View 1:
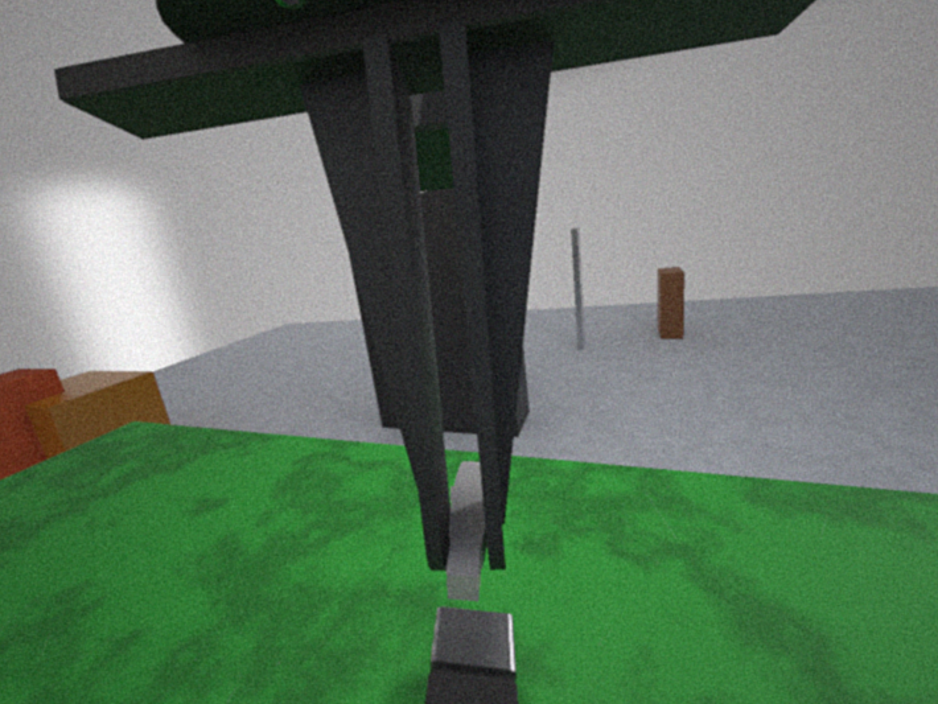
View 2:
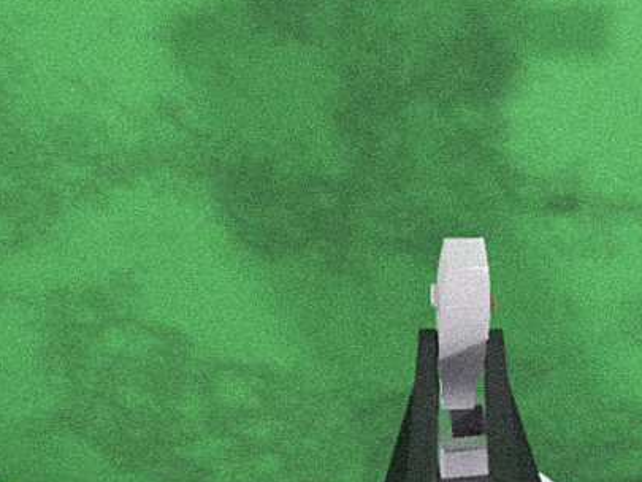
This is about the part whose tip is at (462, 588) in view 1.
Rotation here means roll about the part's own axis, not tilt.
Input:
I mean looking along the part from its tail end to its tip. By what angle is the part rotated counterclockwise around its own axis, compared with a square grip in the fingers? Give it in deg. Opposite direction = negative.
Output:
4
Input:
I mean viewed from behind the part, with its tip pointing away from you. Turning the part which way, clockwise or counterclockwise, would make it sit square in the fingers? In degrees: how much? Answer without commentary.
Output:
Clockwise, 4°
